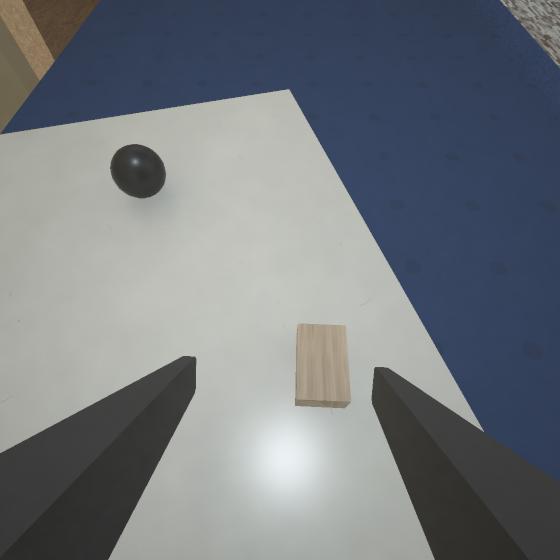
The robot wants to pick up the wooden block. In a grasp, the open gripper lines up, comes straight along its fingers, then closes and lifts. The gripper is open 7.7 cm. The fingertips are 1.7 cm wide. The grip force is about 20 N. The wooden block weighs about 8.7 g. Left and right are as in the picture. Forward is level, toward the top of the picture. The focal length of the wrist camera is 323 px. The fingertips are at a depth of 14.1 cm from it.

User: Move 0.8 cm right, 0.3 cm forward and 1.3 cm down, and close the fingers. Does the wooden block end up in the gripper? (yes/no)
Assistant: yes

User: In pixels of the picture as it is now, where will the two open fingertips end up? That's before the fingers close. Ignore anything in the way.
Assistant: (220, 374) and (382, 383)

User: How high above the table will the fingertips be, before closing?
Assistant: 1.3 cm
